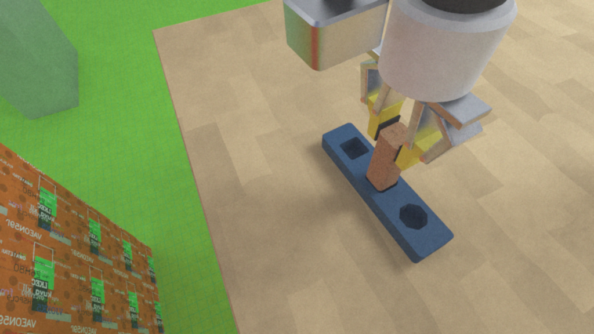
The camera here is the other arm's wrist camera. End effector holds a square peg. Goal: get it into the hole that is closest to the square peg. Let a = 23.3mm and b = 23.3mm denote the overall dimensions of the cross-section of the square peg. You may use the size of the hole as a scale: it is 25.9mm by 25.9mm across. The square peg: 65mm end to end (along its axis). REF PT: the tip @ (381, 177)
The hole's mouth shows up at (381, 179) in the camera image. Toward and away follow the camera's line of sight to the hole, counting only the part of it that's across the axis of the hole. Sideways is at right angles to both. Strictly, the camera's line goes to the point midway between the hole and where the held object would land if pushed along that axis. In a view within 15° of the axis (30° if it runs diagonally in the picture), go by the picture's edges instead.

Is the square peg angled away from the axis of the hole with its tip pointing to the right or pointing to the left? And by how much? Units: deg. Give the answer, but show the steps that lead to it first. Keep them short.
Tip at (381, 177)
50 mm back along its center line: (393, 146)
If it were straight, that would be at (393, 146)
The difference has a component of 0.1 px to the left
At about 1.23 px/mm, that's 0.1 / 1.23 = 0.1 mm
Its rear end leans asin(0.1 / 50) = 0° that way
=> 0 deg
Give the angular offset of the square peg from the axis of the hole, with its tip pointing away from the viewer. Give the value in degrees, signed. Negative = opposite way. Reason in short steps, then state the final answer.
If it were straight, the square peg would be seen about 34° from end-on
It's seen about 35° from end-on
Its rear end leans 35 - 34 = 1° away from the viewer, so its tip points toward the viewer
=> -1
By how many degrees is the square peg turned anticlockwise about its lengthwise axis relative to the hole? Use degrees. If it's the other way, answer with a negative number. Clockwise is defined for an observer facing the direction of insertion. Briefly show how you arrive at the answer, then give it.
Across its tip, its midline runs from (373, 169) to (388, 186)
Matched to the hole, that would run from (373, 169) to (388, 186)
So it's rolled about 0°
=> 0
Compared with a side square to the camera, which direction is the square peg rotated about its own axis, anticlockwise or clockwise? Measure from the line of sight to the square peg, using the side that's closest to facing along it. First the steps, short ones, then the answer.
Across its tip, its midline runs from (373, 169) to (388, 186)
Square to the camera, that would run from (369, 173) to (392, 182)
So it's rolled about 34° clockwise
=> Clockwise
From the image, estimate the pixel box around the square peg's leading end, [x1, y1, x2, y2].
[364, 164, 398, 192]
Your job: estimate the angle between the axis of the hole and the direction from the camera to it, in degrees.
34 deg
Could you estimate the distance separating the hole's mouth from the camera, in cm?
29.8 cm
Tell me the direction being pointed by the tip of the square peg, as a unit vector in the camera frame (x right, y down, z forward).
[0.03, 0.56, 0.83]
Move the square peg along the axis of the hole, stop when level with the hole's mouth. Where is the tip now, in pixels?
(380, 179)
